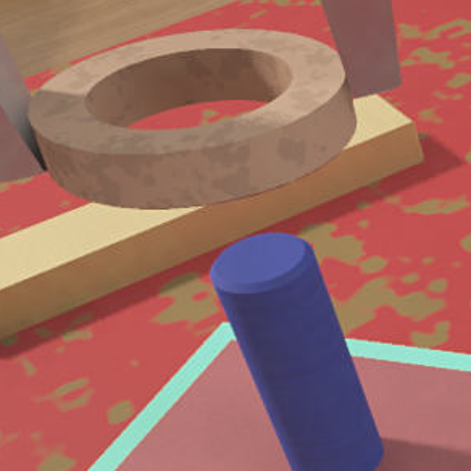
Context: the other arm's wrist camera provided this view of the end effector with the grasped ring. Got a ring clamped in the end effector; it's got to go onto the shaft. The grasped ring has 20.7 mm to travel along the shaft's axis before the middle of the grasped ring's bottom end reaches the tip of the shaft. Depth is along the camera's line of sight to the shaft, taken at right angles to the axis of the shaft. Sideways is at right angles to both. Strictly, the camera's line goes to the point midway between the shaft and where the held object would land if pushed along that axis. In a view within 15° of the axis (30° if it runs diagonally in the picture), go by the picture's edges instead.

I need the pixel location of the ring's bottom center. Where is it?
(206, 140)
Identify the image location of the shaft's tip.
(259, 257)
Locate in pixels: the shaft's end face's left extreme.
(215, 271)
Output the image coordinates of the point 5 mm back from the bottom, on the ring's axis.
(192, 93)
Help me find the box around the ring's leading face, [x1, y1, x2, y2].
[48, 81, 356, 210]
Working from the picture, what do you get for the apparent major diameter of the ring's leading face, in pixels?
312 px
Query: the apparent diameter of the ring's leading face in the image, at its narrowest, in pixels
122 px
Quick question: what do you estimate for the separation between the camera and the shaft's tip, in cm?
18.6 cm
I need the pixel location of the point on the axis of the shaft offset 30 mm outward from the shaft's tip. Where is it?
(164, 11)
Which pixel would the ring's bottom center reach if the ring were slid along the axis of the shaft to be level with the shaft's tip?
(271, 306)
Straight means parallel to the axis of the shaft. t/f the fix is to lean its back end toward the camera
true
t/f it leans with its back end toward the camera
false
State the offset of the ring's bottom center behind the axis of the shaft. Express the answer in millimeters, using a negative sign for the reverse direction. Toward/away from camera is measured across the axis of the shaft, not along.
-10.7
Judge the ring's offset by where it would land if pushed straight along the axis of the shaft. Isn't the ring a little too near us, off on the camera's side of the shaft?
Yes
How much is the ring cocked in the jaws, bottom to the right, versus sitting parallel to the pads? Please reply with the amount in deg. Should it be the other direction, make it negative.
-5
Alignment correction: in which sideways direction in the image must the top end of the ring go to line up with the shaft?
Left
